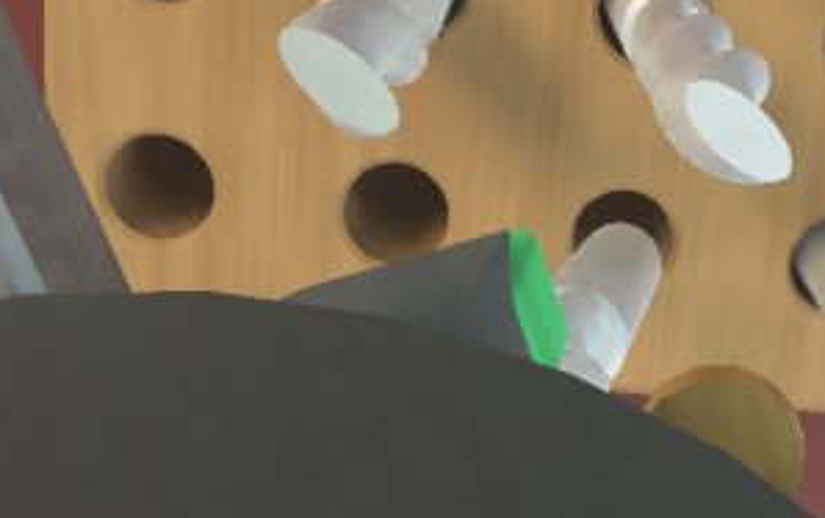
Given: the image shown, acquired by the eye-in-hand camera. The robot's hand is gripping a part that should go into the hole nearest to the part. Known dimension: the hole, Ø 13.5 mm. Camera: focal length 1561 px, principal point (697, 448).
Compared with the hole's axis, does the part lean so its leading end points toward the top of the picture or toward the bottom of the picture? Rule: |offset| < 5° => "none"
down
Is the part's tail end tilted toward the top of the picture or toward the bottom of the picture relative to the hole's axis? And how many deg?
up, 7°
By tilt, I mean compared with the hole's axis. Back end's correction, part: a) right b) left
a
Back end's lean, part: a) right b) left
b
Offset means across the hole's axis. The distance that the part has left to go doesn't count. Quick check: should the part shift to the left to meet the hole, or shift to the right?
It should shift to the right.
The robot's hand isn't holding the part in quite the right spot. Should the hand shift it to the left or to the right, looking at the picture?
It should shift it to the right.
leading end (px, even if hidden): (620, 264)
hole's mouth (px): (623, 242)
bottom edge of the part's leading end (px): (620, 297)
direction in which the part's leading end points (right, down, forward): [0.05, -0.26, 0.96]
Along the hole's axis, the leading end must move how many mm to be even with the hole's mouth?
Hard to tell from nearly end-on: roughly 0 to 22 mm. A look from the side would help.
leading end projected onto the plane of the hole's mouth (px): (614, 238)
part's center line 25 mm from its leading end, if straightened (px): (634, 323)
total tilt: 11°
